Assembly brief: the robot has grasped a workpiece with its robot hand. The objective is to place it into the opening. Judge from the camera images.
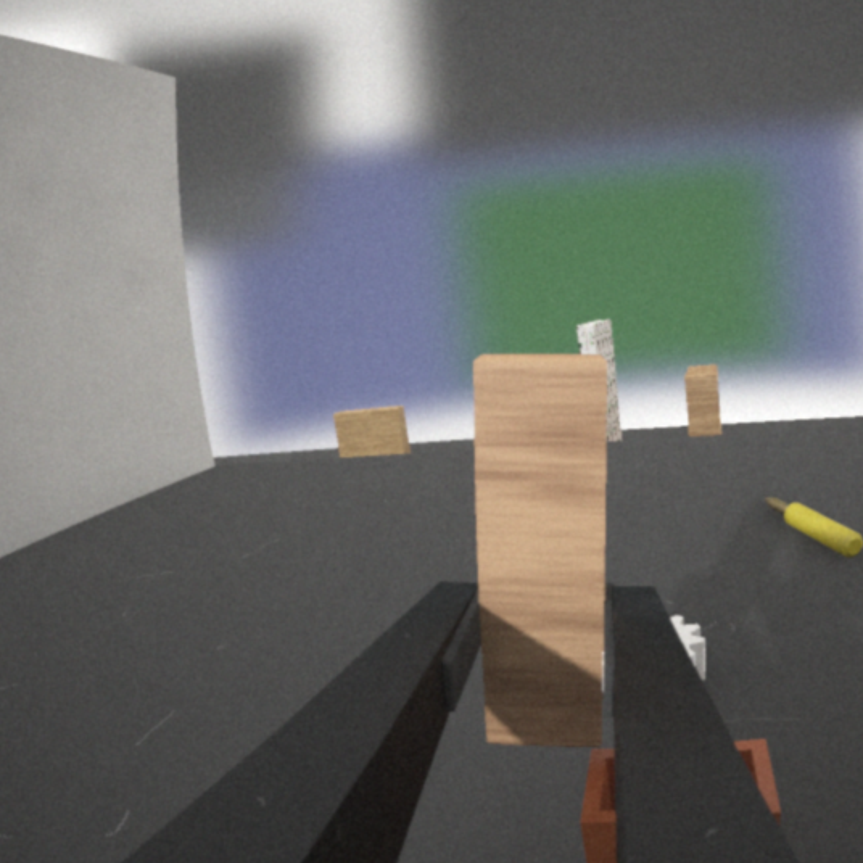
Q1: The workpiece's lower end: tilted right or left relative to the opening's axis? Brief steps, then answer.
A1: Lower end at (545, 736)
50 mm back along its center line: (542, 454)
If it were straight, that would be at (504, 460)
The difference has a component of 36.2 px right
At about 6.58 px/mm, that's 36.2 / 6.58 = 5.5 mm
Its tail end leans asin(5.5 / 50) = 6° that way, so its lower end points left
Answer: left
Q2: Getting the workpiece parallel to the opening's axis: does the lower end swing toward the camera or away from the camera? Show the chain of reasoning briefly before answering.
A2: If it were straight, the workpiece would be seen about 54° from end-on
It's seen about 57° from end-on
Its tail end leans 57 - 54 = 3° away from the camera, so its lower end points toward the camera
Answer: away
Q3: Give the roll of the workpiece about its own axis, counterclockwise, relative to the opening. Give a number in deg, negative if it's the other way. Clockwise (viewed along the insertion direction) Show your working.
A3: Across its lower end, its midline runs from (496, 734) to (596, 738)
Matched to the opening, that would run from (496, 732) to (595, 740)
So it's rolled about 4° counterclockwise
Answer: 4
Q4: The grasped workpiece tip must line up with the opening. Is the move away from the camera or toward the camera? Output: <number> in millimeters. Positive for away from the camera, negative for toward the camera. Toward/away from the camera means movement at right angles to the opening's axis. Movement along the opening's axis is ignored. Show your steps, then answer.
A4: Lower end at (545, 736), opening at (679, 780)
Gap along the axis ≈ 5.0 mm
Pushed straight in, it lands at (549, 758)
Its miss has a component of 36.0 px away from the camera
Scale that way ≈ 3.55 px/mm
Offset = 36.0 / 3.55 = 10.1 mm
Answer: -10.1
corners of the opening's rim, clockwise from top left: (605, 757), (751, 749), (761, 802), (599, 810)
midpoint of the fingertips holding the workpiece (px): (546, 602)
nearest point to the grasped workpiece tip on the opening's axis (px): (678, 757)
